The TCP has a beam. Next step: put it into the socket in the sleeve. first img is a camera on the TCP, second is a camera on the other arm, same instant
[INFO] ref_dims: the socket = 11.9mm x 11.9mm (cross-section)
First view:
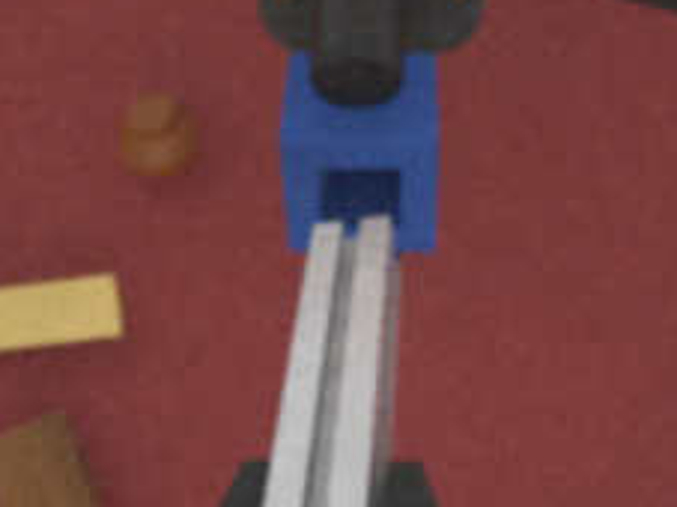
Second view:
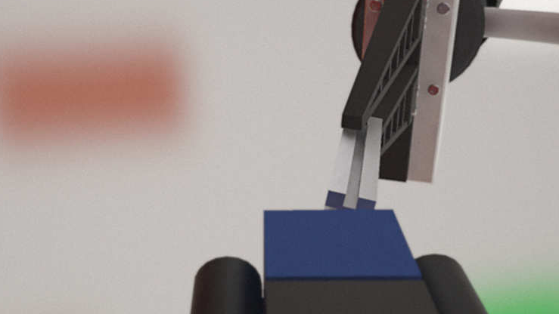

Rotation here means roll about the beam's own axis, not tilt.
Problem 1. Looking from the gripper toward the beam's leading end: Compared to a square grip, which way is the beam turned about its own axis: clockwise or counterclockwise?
counterclockwise

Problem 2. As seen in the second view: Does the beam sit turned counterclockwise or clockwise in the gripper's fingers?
clockwise

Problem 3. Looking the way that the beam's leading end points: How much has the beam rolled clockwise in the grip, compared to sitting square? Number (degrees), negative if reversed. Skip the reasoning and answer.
-9.5

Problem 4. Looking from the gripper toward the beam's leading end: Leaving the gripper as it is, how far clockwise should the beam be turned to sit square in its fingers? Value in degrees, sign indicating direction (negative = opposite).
9.5
